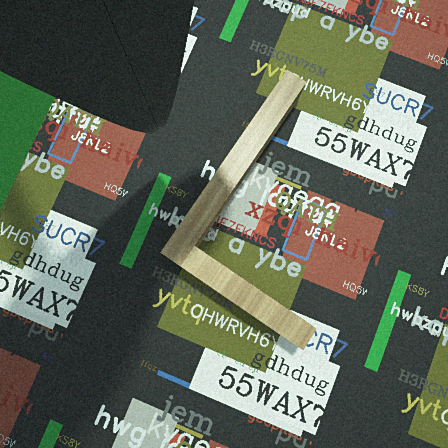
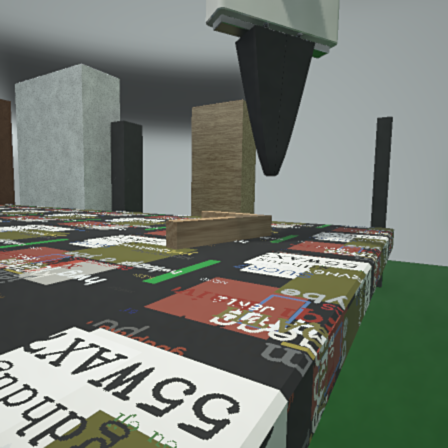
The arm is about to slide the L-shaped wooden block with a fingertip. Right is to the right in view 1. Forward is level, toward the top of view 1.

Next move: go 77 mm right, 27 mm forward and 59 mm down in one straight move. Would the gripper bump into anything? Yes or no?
Yes
